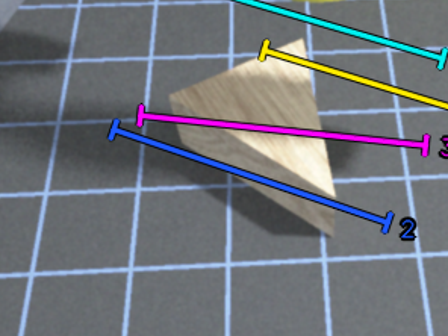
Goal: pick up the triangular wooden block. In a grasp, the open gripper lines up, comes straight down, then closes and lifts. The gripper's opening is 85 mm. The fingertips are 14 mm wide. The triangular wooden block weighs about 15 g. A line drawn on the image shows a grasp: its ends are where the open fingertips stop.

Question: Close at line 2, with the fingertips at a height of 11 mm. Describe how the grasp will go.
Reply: It's held firmly, and lifts cleanly.
